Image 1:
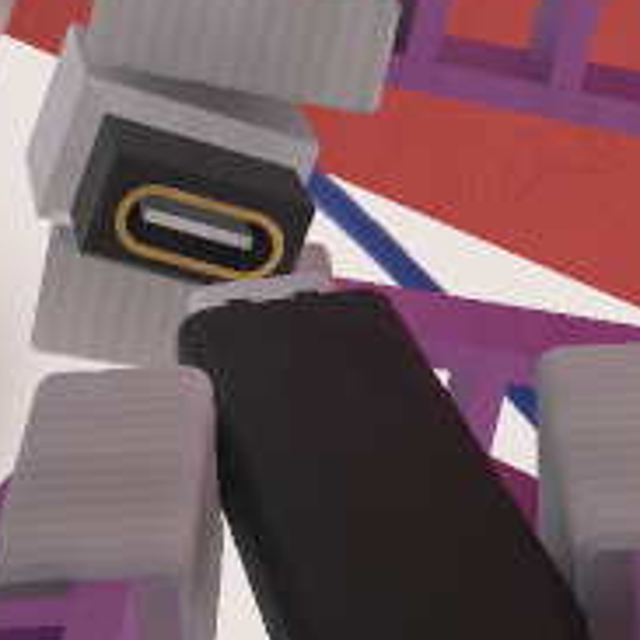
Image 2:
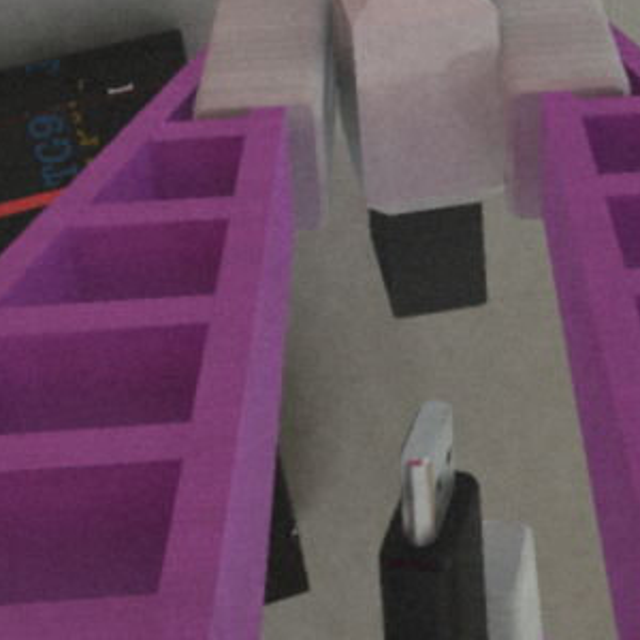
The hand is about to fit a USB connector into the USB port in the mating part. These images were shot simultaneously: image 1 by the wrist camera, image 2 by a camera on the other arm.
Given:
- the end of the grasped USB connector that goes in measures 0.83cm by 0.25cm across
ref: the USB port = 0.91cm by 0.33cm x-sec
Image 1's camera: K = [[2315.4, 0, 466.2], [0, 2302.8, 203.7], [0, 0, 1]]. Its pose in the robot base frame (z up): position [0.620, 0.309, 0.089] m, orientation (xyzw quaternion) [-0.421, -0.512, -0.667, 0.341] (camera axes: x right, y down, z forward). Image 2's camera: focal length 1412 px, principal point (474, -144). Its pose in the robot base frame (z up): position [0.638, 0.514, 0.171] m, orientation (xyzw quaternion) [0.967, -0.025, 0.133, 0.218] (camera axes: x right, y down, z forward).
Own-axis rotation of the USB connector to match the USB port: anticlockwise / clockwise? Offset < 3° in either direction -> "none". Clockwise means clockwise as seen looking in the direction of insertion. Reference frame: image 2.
Clockwise

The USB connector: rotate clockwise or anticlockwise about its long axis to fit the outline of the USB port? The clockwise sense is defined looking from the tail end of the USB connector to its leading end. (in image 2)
Clockwise

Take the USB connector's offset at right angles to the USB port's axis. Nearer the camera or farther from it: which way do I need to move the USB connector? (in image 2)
Farther from it.

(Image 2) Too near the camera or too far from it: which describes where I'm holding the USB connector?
Too near the camera.

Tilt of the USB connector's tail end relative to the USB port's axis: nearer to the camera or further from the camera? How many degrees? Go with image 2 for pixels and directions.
Nearer, 1°

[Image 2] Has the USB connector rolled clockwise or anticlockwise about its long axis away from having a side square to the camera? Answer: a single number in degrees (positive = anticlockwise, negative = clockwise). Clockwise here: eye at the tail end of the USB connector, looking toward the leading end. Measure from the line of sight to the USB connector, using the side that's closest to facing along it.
16

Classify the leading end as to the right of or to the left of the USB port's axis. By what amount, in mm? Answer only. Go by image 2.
Left, 0.9 mm

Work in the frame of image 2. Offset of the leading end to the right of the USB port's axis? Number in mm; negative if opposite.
-0.9
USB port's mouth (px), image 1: (200, 233)
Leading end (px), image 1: (262, 297)
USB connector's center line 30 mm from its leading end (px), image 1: (387, 553)
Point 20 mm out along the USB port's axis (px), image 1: (250, 367)
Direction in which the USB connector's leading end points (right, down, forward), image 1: [-0.26, -0.33, 0.91]
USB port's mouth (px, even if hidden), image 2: (426, 272)
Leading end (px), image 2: (425, 429)
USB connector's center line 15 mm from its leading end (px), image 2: (436, 605)
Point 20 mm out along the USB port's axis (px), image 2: (442, 508)
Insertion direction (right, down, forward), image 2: [-0.05, -0.98, -0.21]
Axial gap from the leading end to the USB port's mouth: 11.9 mm
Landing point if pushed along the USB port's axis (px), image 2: (415, 285)
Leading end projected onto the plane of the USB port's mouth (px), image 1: (231, 224)
